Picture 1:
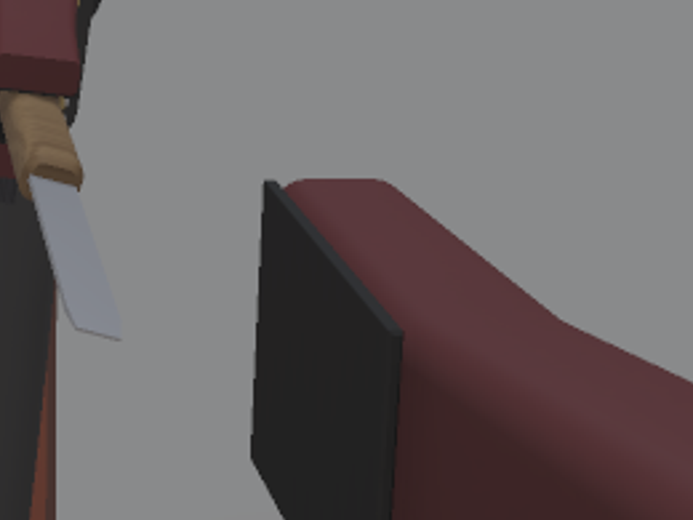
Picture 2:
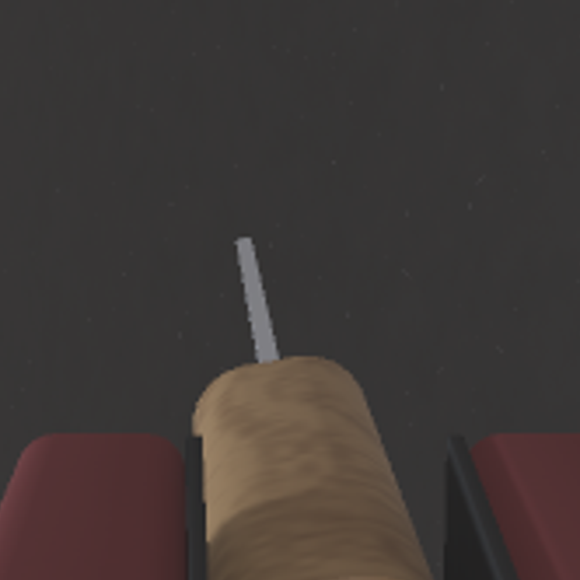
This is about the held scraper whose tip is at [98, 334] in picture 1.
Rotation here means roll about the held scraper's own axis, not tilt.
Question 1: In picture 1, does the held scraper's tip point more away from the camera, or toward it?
Toward
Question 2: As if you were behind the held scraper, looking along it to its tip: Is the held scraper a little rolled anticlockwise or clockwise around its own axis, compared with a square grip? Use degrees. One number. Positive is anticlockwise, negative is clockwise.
10
